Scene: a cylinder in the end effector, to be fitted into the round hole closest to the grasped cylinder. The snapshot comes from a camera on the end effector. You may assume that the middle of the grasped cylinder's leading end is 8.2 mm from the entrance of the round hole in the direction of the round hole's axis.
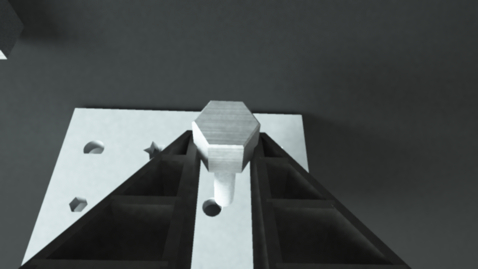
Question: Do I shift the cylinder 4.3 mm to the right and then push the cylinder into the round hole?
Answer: No. That move goes the wrong way. Move the cylinder 4.3 mm to the left. Then push it straight in.

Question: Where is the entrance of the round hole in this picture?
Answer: [212, 207]

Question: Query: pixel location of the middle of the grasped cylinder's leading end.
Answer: [224, 197]

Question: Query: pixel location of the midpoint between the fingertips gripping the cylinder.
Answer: [225, 146]

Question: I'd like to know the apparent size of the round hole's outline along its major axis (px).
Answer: 19

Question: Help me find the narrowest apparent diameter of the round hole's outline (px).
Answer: 18

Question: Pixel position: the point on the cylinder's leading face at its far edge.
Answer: [224, 188]

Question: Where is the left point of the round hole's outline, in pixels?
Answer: [202, 207]

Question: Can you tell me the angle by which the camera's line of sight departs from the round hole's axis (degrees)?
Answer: 23

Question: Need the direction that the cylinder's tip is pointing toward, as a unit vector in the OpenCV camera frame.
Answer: [-0.05, 0.60, 0.80]

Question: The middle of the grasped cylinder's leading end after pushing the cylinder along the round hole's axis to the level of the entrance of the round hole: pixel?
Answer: [224, 207]

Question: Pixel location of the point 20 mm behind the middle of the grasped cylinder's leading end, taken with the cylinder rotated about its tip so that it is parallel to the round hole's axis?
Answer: [225, 169]
